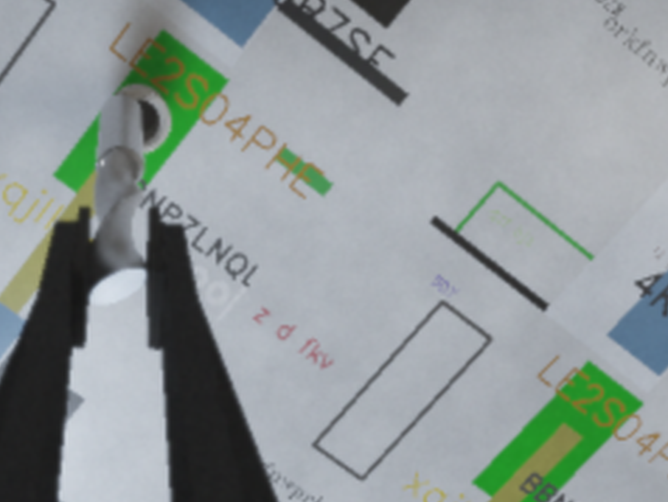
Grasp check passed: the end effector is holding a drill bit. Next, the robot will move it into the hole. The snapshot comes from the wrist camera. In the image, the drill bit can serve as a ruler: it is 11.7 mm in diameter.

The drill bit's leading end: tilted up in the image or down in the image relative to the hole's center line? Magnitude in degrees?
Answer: 15 degrees up

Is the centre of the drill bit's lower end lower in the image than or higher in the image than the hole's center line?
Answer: higher

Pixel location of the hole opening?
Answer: (138, 121)

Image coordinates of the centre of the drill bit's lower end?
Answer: (121, 112)

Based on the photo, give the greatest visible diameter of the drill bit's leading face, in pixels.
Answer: 32

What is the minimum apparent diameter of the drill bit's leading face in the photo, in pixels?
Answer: 30

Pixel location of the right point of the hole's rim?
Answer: (160, 121)

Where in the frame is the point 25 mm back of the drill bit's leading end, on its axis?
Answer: (120, 147)

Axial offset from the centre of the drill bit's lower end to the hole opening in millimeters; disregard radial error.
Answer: Unclear when looking along the axis: probably 0 to 15 mm. A look from the side would settle it.

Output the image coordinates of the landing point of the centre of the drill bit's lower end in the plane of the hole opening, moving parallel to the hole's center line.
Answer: (121, 111)

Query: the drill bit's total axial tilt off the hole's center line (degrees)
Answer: 15
